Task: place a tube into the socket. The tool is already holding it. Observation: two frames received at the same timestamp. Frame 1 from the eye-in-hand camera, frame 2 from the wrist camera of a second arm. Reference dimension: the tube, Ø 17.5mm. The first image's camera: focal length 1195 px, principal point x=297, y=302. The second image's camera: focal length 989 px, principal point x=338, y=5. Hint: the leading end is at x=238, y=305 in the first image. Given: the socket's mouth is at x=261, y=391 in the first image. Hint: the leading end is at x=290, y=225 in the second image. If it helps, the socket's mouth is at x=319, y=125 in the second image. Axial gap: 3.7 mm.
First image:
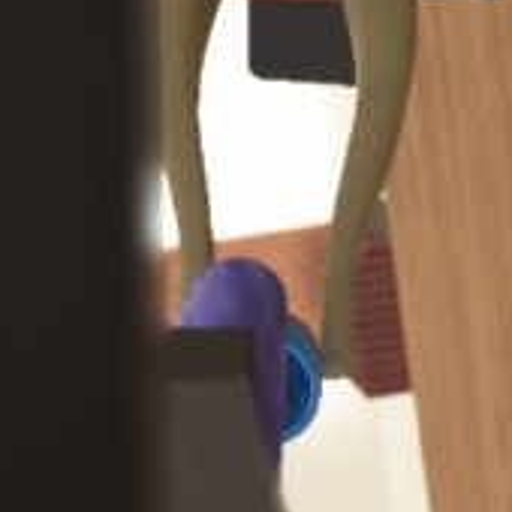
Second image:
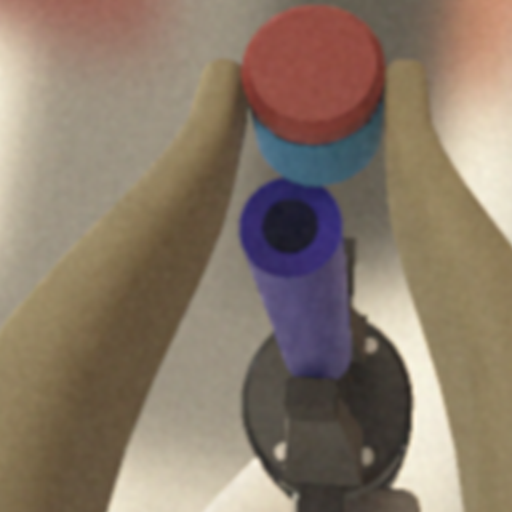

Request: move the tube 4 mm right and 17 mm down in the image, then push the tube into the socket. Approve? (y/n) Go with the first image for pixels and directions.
Yes. It's already straight, so go ahead.
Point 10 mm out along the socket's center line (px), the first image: x=260, y=406
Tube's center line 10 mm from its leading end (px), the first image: x=235, y=317
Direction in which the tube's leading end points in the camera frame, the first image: [0.00, -0.20, 0.98]
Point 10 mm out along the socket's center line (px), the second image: x=321, y=147
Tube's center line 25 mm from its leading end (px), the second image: x=299, y=266
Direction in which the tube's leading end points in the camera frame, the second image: [-0.02, -0.50, -0.87]
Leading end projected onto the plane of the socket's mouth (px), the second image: x=288, y=218
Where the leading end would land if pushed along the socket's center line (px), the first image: x=239, y=301
